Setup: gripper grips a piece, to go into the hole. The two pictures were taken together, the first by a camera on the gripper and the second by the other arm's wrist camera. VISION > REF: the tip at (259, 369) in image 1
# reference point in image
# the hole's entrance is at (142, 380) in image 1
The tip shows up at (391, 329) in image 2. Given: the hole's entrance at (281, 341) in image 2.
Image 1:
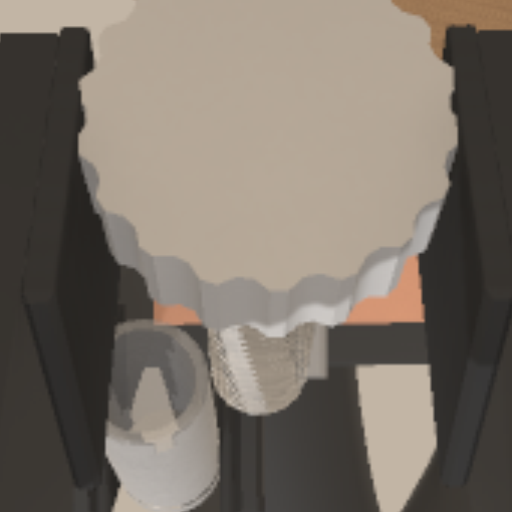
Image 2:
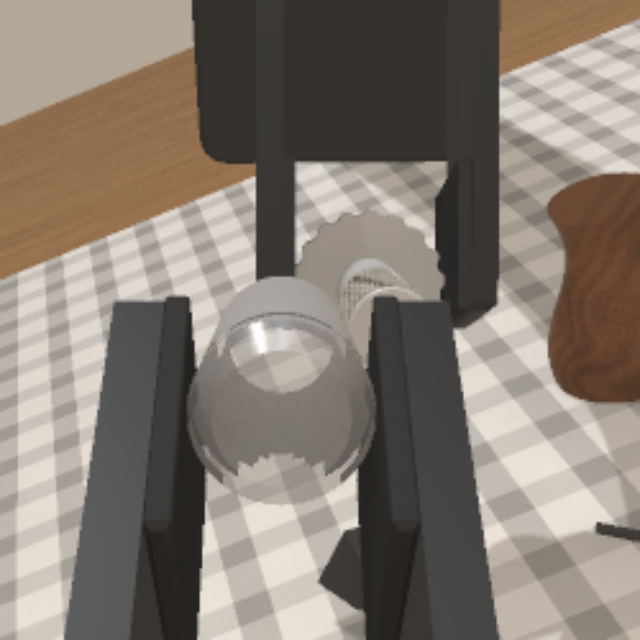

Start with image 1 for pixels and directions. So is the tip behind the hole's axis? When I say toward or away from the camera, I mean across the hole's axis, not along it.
no
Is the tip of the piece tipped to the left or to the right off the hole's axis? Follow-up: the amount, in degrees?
left, 1 degree
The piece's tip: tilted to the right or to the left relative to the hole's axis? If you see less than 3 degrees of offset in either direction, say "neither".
neither
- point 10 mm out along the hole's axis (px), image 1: (132, 350)
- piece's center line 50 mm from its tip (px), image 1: (268, 138)
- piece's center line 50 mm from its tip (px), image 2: (366, 287)
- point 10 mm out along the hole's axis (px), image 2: (281, 329)
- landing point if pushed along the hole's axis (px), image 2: (396, 336)
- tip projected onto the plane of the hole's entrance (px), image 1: (260, 384)
